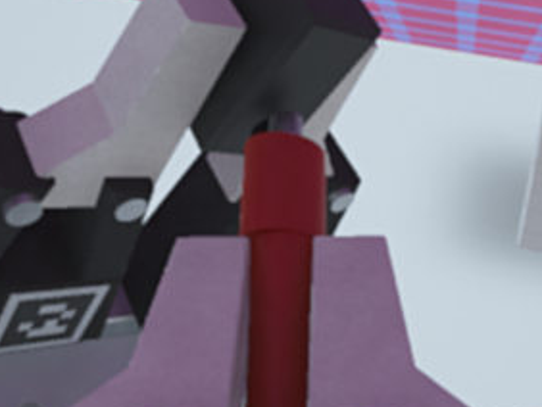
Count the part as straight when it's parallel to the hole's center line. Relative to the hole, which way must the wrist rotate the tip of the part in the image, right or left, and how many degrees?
Left, 25 degrees
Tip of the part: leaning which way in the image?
Right
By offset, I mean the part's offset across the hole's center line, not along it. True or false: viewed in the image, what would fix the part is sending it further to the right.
False
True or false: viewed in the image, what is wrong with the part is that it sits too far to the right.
True
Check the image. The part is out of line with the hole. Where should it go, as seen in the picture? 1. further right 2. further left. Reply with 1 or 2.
2
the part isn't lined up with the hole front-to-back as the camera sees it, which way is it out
forward, toward the camera
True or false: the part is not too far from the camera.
True
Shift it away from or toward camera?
Away
